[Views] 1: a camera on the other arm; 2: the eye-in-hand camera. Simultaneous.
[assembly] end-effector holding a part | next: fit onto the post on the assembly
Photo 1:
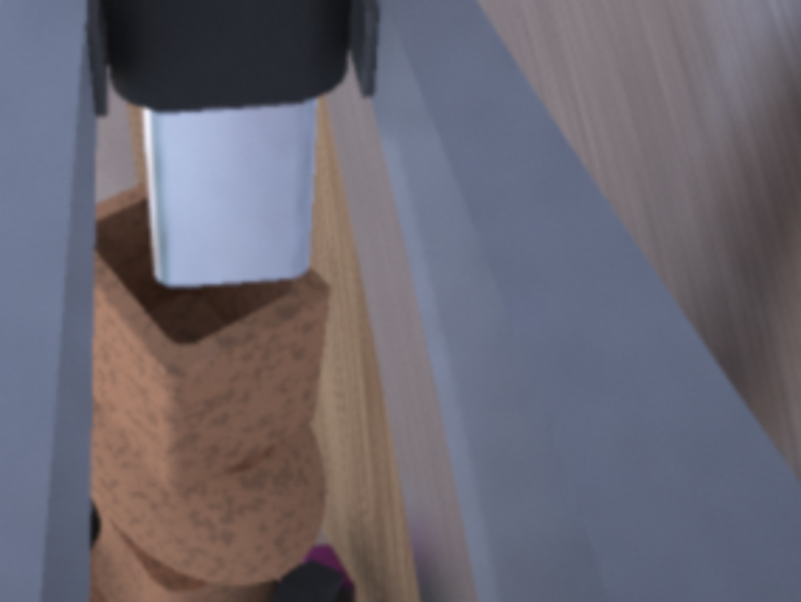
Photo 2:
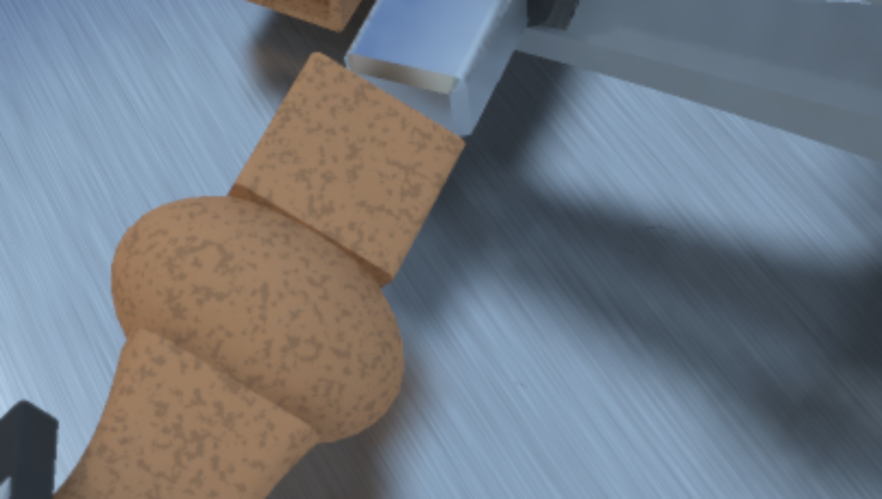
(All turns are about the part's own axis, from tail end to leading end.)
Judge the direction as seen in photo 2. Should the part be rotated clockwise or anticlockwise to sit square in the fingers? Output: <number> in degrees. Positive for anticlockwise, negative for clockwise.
-25

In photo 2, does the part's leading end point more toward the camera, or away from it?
Away

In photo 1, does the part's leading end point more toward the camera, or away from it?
Toward
